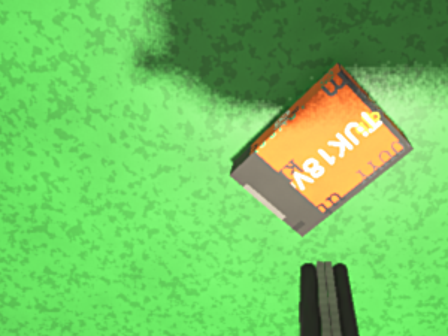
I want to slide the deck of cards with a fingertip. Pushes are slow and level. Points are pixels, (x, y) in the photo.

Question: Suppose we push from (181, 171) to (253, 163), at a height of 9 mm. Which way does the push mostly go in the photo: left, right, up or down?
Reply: right

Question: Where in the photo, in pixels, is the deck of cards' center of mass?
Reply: (319, 156)

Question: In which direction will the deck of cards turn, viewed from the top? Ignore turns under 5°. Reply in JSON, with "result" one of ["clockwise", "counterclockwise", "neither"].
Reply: {"result": "neither"}
